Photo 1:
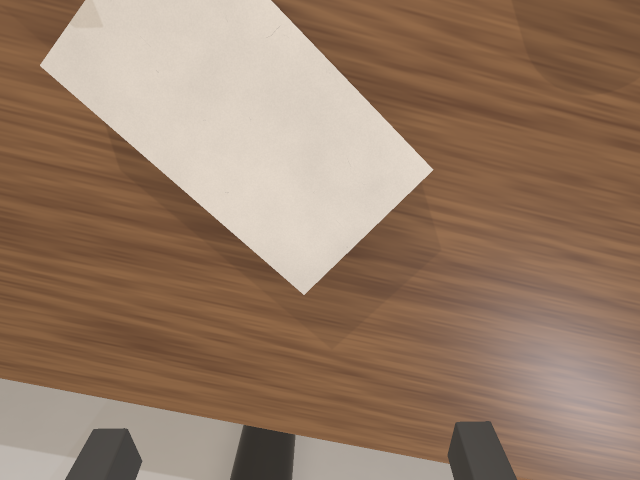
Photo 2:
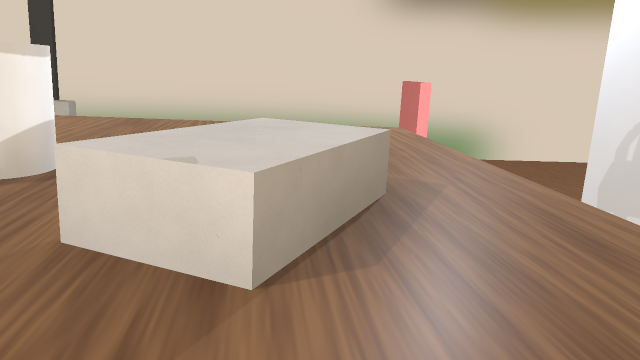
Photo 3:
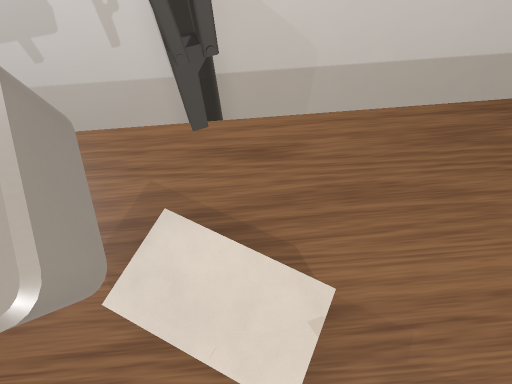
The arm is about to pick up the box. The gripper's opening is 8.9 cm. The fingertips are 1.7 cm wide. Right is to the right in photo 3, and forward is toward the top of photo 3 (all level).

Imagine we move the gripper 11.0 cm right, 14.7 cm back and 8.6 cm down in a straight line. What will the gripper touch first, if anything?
Nothing
